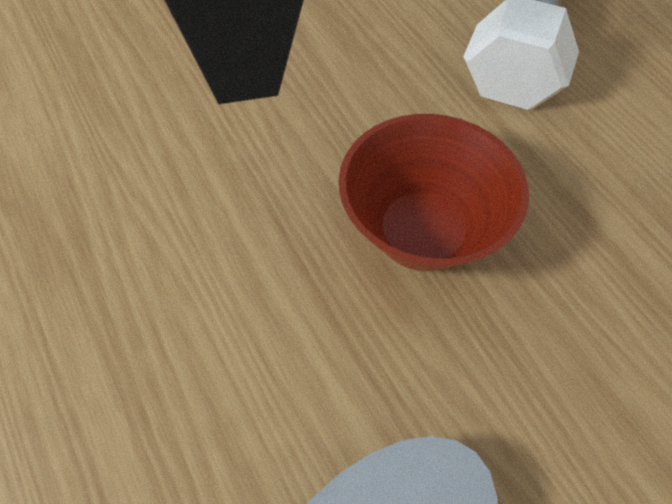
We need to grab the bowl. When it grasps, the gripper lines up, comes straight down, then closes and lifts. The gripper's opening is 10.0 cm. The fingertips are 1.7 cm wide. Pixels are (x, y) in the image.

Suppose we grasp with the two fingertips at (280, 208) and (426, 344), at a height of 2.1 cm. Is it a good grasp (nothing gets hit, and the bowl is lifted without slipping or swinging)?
No
